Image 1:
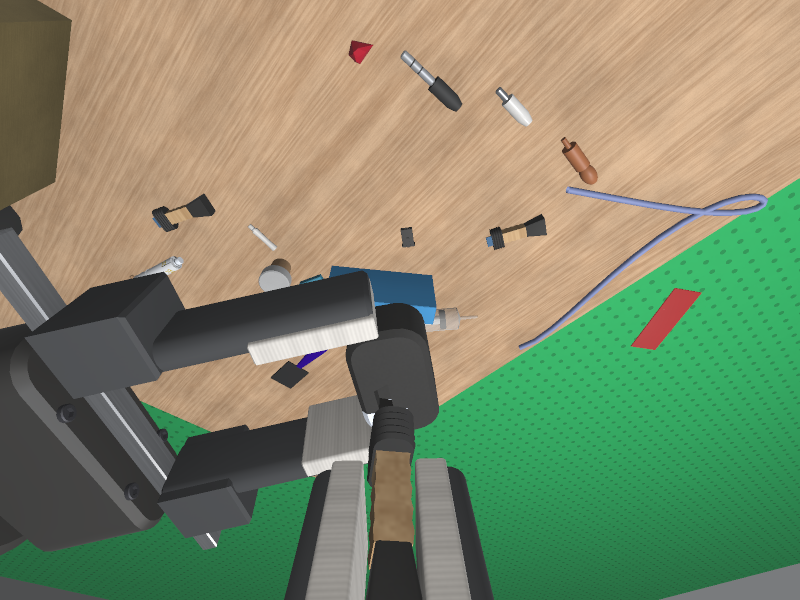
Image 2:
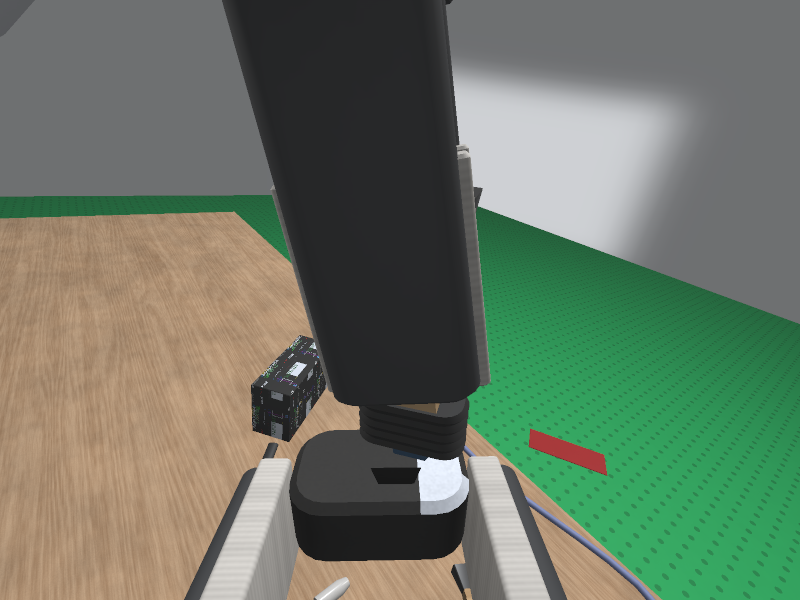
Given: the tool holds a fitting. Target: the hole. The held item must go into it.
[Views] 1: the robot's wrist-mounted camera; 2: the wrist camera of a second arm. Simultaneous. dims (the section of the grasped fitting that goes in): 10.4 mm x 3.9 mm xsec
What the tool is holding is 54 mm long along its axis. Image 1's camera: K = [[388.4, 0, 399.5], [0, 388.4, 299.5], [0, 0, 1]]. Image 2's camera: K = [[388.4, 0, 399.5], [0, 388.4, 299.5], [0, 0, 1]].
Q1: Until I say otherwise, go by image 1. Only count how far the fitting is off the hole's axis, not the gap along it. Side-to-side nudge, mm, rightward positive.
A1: -2.0 mm

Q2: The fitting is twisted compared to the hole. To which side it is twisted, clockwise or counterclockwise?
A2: Clockwise

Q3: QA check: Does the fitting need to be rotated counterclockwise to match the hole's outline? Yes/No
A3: Yes

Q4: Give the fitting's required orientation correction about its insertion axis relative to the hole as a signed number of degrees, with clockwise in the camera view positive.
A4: -19°

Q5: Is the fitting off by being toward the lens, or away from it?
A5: Away from the lens, 2.9 mm.

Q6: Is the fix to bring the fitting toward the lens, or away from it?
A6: Toward the lens, 2.9 mm.
